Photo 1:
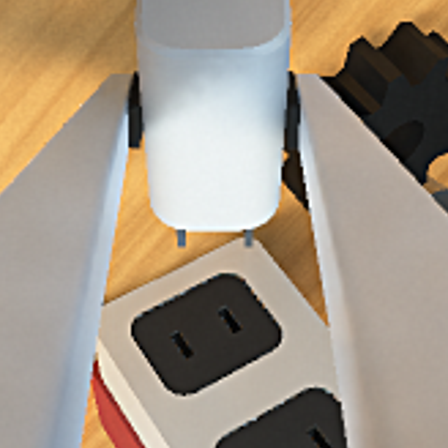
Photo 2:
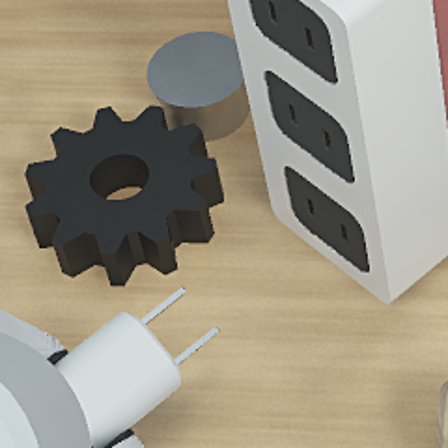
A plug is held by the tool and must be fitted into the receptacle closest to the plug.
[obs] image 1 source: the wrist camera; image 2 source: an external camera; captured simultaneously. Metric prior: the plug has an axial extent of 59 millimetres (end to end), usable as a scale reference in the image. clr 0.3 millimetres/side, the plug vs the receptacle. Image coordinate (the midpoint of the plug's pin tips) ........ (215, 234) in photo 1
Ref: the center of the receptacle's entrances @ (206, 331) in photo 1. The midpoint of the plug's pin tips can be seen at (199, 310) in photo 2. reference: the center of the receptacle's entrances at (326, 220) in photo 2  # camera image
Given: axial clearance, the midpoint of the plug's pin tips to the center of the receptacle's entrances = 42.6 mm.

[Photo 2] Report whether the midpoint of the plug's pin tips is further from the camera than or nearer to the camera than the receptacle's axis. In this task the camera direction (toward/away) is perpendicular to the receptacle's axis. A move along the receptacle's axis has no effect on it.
Nearer
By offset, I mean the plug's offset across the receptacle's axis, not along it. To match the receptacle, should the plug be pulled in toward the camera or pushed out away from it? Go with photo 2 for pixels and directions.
Pushed out
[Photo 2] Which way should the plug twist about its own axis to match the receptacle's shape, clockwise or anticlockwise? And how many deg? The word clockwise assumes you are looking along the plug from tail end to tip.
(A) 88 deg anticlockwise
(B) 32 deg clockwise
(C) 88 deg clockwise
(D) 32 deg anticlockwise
D
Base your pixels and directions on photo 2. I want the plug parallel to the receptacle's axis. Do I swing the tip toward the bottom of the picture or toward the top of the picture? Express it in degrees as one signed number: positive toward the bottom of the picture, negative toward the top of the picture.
0
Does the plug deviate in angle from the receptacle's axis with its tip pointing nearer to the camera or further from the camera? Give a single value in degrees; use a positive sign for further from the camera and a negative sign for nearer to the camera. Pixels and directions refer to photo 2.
0
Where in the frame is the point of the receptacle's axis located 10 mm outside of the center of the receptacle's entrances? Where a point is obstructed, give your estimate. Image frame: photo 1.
(206, 308)
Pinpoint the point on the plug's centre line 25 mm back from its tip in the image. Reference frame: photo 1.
(214, 149)
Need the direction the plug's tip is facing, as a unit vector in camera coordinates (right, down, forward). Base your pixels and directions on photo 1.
[0.01, 0.69, 0.72]
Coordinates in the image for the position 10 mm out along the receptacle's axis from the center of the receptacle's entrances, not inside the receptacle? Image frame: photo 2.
(297, 243)
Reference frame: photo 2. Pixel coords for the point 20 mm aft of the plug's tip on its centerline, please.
(137, 360)
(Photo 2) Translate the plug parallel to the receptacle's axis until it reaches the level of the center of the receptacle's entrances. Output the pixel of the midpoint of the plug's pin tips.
(325, 211)
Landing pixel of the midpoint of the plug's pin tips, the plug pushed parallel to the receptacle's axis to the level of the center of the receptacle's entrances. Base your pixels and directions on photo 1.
(214, 344)
